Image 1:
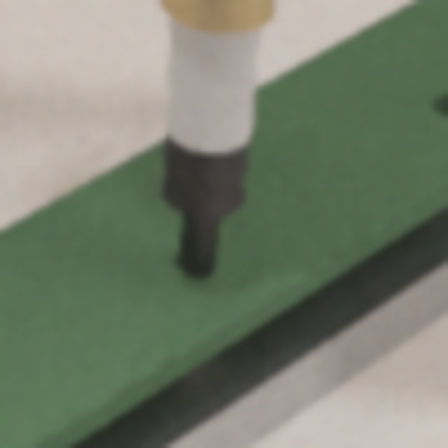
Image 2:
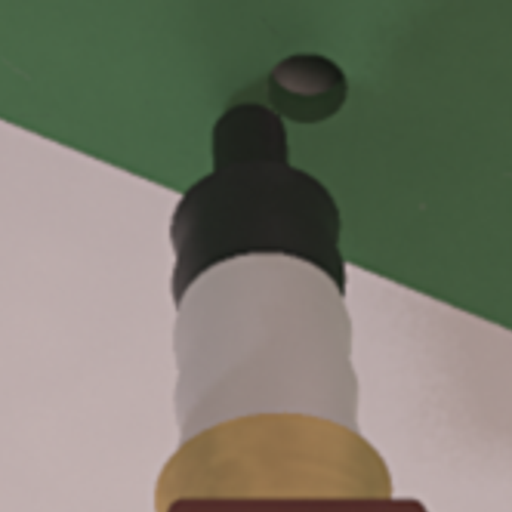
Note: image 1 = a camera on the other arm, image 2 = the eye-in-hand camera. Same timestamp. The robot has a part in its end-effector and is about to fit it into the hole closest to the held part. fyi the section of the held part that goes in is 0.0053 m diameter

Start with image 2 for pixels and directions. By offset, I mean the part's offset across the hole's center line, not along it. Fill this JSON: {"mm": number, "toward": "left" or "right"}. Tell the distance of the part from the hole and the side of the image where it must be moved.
{"mm": 3.9, "toward": "right"}

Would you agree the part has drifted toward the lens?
No

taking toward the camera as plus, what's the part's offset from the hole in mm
-2.4 mm

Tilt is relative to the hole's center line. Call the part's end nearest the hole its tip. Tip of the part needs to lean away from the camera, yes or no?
Yes

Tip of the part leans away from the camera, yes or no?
No

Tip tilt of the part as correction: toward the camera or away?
As correction, the tip should be tilted 1.8° away from the camera.

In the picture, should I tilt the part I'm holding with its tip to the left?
No
